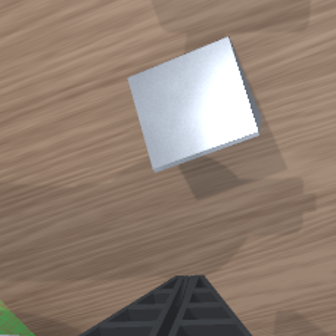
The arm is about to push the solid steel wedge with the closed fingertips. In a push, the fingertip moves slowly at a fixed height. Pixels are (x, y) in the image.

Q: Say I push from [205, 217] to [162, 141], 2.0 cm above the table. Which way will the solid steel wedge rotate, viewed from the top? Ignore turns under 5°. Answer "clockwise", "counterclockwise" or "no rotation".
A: clockwise
